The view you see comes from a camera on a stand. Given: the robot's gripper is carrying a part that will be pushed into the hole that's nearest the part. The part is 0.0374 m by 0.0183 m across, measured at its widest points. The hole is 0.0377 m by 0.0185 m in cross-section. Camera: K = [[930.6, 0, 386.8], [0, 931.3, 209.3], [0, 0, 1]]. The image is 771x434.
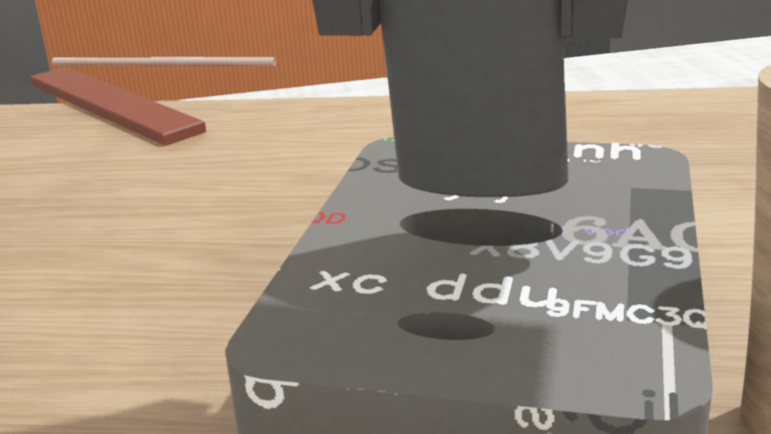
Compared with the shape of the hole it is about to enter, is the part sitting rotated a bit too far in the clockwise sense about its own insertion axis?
Yes
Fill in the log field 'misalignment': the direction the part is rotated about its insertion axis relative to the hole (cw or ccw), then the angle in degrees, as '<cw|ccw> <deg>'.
cw 8
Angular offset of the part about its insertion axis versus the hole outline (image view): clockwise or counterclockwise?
clockwise
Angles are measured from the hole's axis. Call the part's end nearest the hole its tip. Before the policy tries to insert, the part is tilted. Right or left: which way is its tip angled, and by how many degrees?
Right, 3 degrees
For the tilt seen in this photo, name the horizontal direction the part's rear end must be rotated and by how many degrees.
Right, 3°
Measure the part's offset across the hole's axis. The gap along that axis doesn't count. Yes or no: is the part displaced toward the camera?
Yes
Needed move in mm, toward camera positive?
-8.5 mm
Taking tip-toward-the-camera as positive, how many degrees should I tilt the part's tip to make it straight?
-2 degrees
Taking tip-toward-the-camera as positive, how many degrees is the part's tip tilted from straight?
2 degrees
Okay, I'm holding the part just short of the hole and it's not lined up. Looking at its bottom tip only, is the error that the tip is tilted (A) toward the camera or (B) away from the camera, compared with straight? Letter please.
A
